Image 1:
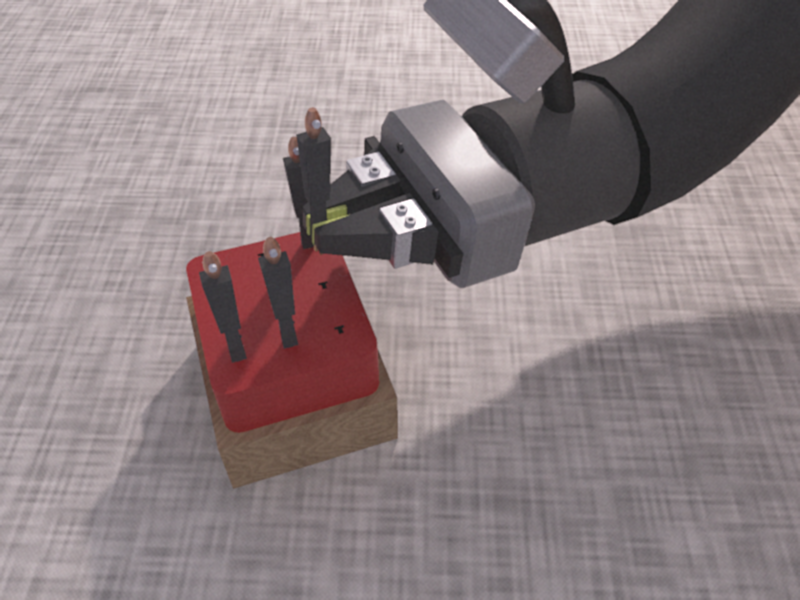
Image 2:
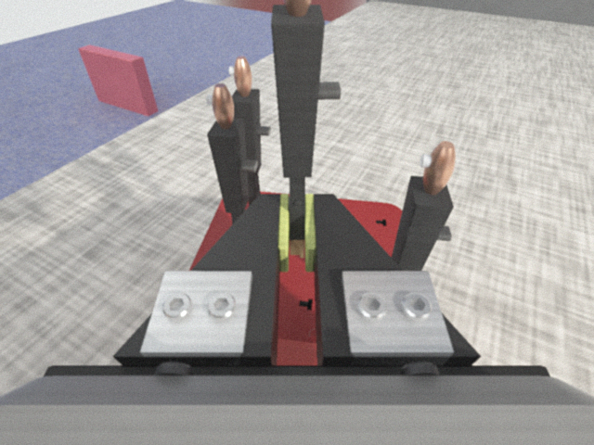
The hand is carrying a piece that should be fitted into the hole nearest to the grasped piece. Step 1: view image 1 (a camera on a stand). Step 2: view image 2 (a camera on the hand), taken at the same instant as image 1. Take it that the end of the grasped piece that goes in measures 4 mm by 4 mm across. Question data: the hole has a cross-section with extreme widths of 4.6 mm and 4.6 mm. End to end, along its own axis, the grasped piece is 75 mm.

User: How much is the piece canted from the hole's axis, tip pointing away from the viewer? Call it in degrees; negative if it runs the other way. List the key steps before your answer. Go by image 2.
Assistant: If it were straight, the piece would be seen about 42° from end-on
It's seen about 39° from end-on
Its tail end leans 42 - 39 = 3° toward the viewer, so its tip points away from the viewer
Answer: 3
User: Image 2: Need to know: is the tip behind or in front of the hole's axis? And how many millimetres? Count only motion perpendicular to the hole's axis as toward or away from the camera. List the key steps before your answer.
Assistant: Image 2: tip at (296, 252), hole at (305, 304)
Image 1: tip at (320, 251), hole at (323, 285)
Let g be the gap along the axis, d the offset away from image 2's camera, and s the offset to the right in image 2
s ≈ -3.4 mm
In image 2 it looks 14.7 mm out along the axis: 0.55 g + 0.84 d + 0.02 s = 14.7
In image 1 it looks 15.0 mm out along the axis: 0.66 g - 0.2 d + 0.72 s = 15.0
Solving: g = 26.5 mm, d = 0.2 mm
Answer: 0.2 mm behind
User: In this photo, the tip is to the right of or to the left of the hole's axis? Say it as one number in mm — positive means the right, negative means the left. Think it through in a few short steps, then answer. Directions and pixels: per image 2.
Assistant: Tip at (296, 252), hole at (305, 304)
Gap along the axis ≈ 26.4 mm
Pushed straight in, it lands at (296, 302)
Its miss has a component of 9.7 px to the left
Scale that way ≈ 2.85 px/mm
Offset = 9.7 / 2.85 = 3.4 mm
Answer: -3.4
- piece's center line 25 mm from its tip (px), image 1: (318, 210)
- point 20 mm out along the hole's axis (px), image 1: (320, 256)
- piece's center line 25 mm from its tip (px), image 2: (297, 188)
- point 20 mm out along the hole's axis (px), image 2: (307, 267)
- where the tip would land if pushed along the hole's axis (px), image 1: (325, 290)
